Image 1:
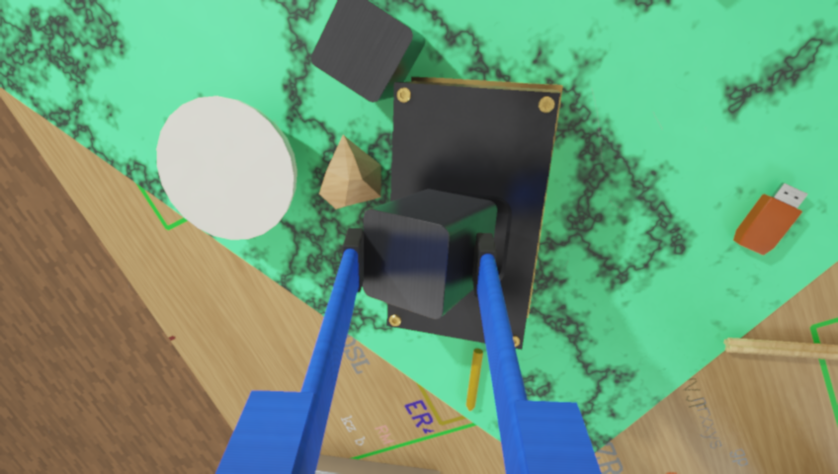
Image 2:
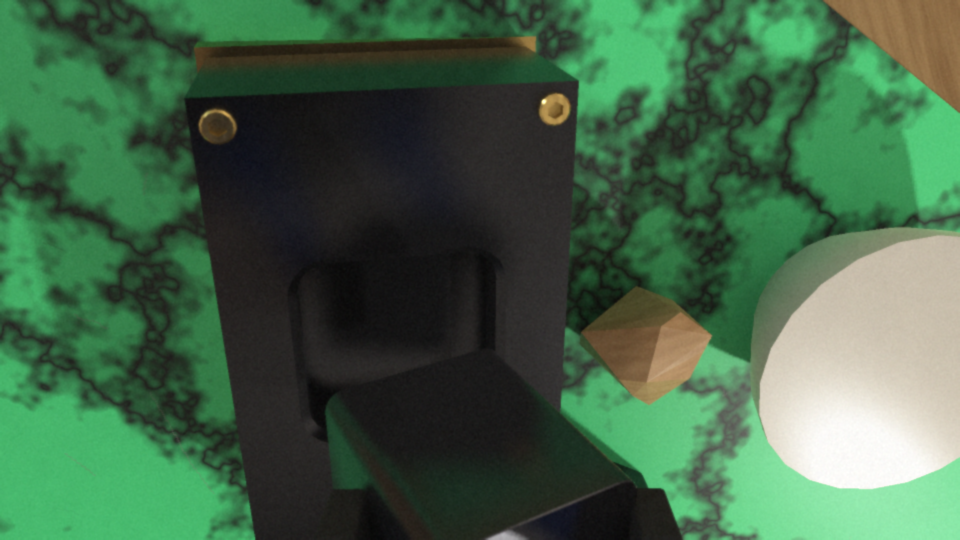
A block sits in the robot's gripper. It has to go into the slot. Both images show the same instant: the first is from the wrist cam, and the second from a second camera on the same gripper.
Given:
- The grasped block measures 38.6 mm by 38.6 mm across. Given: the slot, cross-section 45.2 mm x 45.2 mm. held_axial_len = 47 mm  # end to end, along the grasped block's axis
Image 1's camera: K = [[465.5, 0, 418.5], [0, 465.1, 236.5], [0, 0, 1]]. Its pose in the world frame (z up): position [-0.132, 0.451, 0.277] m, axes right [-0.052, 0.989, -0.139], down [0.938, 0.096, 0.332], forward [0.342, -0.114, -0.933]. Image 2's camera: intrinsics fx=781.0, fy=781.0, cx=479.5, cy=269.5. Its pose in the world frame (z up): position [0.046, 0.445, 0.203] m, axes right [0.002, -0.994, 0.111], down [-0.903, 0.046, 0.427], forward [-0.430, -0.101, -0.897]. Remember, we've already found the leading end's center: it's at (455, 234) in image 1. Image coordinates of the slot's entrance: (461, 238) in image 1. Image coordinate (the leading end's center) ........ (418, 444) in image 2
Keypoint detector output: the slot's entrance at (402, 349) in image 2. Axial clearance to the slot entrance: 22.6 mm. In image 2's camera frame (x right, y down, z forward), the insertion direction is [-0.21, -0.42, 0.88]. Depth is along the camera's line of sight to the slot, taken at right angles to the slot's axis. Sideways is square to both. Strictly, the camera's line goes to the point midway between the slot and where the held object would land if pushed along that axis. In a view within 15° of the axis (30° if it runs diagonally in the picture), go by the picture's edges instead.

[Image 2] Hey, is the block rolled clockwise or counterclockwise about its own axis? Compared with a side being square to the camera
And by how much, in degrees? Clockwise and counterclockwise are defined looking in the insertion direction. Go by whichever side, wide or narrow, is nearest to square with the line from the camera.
Clockwise, 27°

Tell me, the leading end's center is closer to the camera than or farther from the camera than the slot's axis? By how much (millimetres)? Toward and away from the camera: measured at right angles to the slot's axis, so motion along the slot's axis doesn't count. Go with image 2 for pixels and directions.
Farther, 10 mm

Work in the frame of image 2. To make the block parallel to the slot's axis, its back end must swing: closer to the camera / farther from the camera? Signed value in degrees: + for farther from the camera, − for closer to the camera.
-4

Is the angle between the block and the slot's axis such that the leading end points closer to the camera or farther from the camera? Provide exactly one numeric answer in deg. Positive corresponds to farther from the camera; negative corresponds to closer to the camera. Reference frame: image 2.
-4

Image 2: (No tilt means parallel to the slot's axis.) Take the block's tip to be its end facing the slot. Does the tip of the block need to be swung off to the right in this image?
Yes.

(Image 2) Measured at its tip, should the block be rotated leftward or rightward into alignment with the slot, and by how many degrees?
Rightward, 17°
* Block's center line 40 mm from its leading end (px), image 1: (411, 258)
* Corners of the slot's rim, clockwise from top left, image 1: (421, 192), (509, 201), (499, 283), (417, 271)
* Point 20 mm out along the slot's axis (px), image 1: (454, 251)
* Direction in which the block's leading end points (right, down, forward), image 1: [0.51, -0.25, 0.82]
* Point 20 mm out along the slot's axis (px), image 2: (414, 398)
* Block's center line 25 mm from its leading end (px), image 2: (474, 519)
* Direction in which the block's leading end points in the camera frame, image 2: [-0.49, -0.39, 0.78]
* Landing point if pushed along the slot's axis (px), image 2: (404, 385)
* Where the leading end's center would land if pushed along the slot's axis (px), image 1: (462, 220)

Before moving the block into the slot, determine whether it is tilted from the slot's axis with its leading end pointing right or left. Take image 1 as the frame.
Right
